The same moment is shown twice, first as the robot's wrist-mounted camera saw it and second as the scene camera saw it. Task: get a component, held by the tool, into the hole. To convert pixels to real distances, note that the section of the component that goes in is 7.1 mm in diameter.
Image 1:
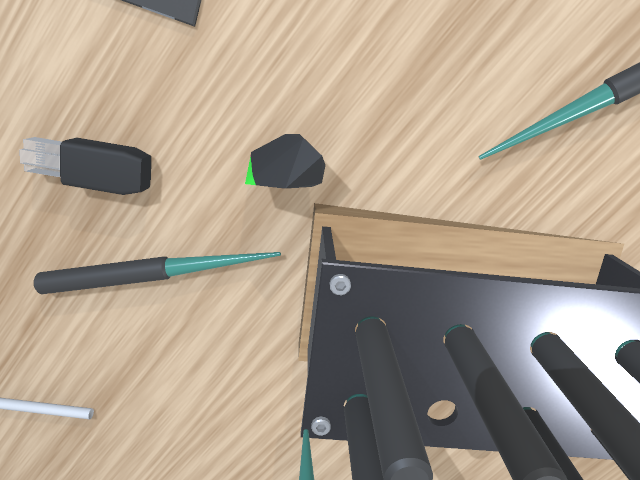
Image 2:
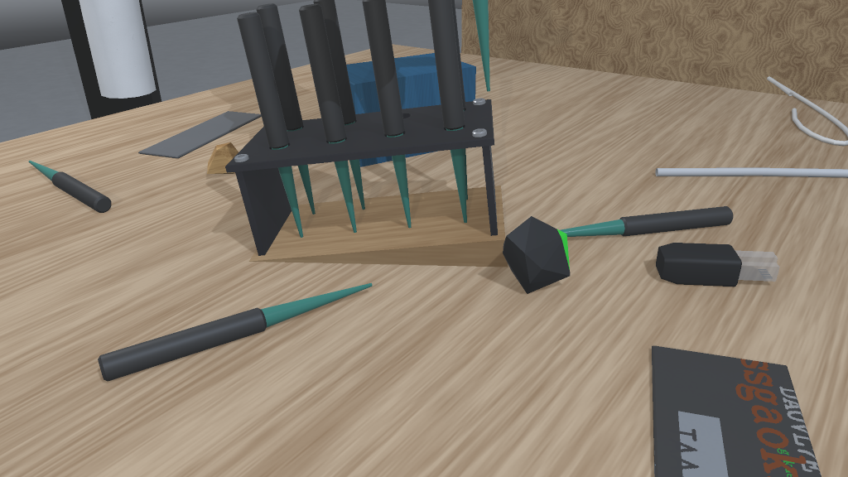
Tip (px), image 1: [306, 431]
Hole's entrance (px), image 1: [442, 413]
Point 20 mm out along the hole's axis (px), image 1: [462, 462]
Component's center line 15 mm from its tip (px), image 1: [306, 469]
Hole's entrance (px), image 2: [401, 116]
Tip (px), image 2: [488, 91]
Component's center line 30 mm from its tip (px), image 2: [482, 22]
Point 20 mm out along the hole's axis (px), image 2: [394, 72]
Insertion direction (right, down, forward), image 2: [0.13, 0.89, 0.44]
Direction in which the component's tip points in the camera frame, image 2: [0.13, 0.87, 0.48]
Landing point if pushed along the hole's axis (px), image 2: [489, 103]
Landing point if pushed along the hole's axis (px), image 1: [305, 418]
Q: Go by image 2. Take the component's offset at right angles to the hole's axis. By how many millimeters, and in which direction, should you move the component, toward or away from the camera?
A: 2.4 mm toward the camera
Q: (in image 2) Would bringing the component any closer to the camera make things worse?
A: No
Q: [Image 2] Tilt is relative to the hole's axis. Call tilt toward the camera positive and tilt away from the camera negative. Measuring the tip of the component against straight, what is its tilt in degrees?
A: -2°
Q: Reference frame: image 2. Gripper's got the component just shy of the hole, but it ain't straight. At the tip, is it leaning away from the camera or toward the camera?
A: Away
